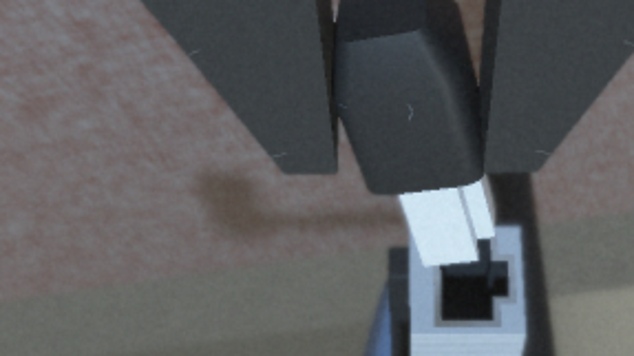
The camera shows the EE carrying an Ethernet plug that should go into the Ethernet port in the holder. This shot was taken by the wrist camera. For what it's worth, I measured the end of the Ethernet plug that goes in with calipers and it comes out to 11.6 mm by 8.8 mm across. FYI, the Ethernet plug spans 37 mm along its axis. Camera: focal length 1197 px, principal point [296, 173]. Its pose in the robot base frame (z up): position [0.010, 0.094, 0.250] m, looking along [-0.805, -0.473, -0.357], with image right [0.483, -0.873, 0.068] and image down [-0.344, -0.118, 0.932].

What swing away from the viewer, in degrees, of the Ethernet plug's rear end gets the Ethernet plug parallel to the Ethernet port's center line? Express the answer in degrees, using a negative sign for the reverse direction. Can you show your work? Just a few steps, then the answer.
Tip at [450, 226]
30 mm back along its center line: [397, 57]
If it were straight, that would be at [458, 96]
The difference has a component of 41.8 px away from the viewer
At about 8.03 px/mm, that's 41.8 / 8.03 = 5.2 mm
Its rear end leans asin(5.2 / 30) = 10° that way, so its tip points toward the viewer
Answer: -10

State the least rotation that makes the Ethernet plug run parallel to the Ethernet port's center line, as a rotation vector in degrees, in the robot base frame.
[5, -11, -11]

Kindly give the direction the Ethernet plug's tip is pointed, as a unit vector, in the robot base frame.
[-0.66, -0.66, 0.35]

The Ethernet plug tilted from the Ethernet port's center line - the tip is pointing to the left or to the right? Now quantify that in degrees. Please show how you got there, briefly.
Tip at [450, 226]
30 mm back along its center line: [397, 57]
If it were straight, that would be at [458, 96]
The difference has a component of 64.0 px to the left
At about 9.63 px/mm, that's 64.0 / 9.63 = 6.6 mm
Its rear end leans asin(6.6 / 30) = 13° that way, so its tip points to the right
Answer: 13° right

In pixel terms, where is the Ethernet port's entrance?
[466, 279]

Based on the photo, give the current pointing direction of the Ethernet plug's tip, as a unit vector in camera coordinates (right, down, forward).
[0.28, 0.63, 0.72]

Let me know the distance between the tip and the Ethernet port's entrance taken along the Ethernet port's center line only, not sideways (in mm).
15.8

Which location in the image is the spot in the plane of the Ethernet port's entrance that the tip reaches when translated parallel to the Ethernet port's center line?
[447, 278]
